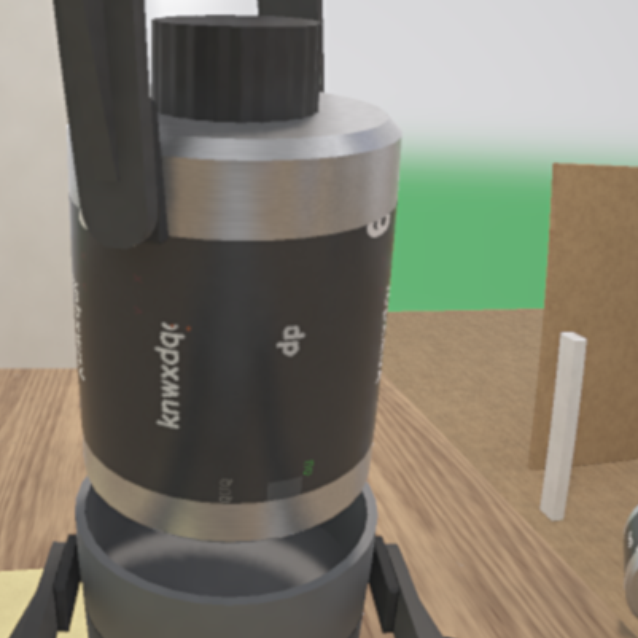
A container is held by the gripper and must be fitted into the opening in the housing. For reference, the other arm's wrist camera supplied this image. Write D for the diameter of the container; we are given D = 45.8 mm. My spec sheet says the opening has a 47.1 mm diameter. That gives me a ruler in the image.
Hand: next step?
It's lined up and straight, so guide it straight in.
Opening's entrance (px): (226, 501)
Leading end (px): (227, 461)
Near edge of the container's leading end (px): (225, 543)
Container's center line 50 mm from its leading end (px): (234, 156)
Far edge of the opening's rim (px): (228, 428)
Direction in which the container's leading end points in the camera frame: [-0.02, 0.94, 0.34]
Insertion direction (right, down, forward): [-0.02, 0.94, 0.34]
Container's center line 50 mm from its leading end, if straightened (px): (234, 156)
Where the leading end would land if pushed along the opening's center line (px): (226, 501)
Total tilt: 0°
